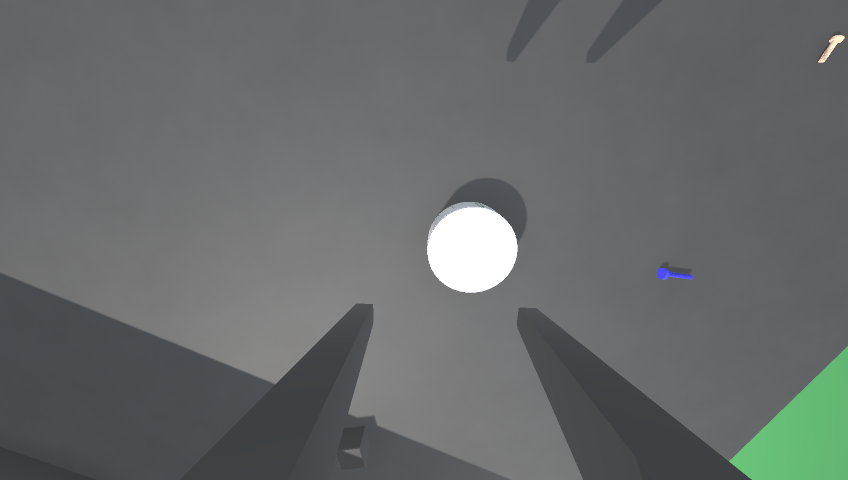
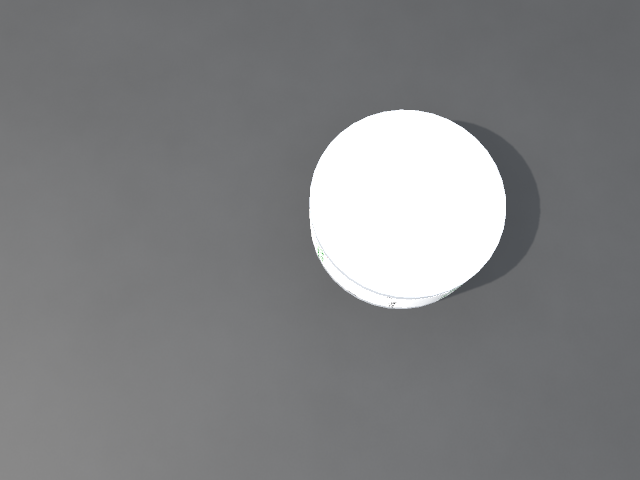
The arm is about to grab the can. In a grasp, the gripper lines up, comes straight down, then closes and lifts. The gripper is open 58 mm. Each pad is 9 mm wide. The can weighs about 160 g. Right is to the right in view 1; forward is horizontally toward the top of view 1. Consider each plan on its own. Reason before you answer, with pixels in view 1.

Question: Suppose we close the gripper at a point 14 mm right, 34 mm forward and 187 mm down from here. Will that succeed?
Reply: Open fingertips: (420, 185) and (479, 187)
Their height above the table: 11 mm
Way in: clear.
Between the pads: nothing. They close 11 mm to the side of it.
Answer: No.

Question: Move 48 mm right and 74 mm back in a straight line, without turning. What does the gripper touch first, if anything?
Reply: Path of the gripper's tip: (445, 314) to (546, 457)
Height above the table: 198 mm to 198 mm
Nothing is in the way.
Answer: Nothing

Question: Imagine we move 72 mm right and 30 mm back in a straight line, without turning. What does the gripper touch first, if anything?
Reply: Path of the gripper's tip: (445, 314) to (612, 379)
Height above the table: 198 mm to 198 mm
Nothing is in the way.
Answer: Nothing
